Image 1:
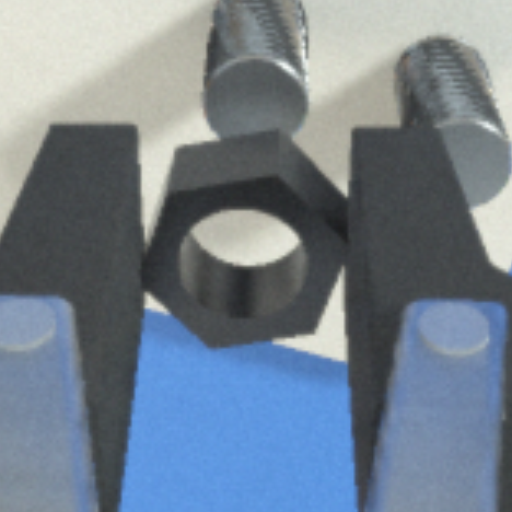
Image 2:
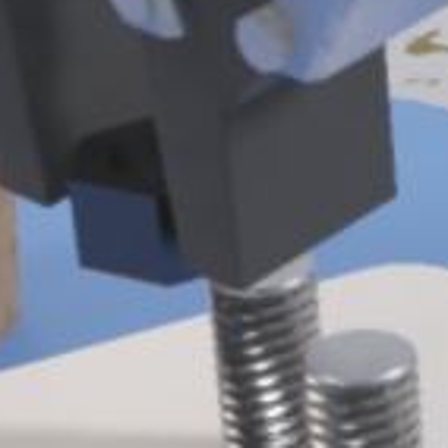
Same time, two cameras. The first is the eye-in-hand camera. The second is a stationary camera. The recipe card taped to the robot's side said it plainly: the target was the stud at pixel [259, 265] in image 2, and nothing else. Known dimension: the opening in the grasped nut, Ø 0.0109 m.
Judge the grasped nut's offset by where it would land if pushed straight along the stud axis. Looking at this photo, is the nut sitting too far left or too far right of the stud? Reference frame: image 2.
It's sitting too far left.
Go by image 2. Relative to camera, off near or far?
Near
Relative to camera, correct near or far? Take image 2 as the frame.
Far
